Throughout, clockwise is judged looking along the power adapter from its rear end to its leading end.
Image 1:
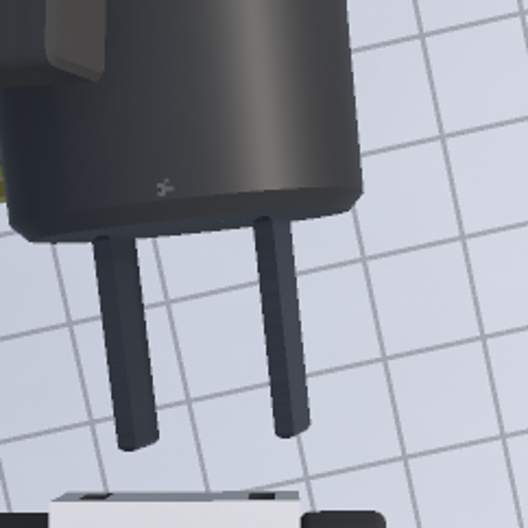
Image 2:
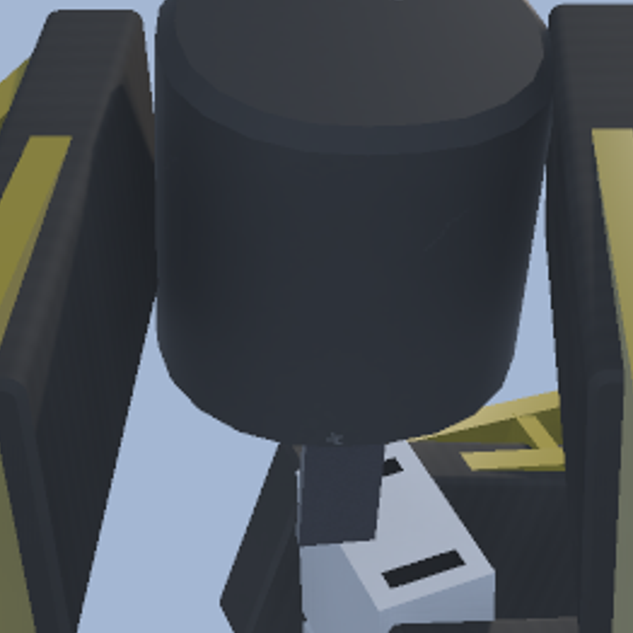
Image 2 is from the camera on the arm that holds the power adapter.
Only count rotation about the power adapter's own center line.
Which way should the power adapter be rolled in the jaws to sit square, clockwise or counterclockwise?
Clockwise
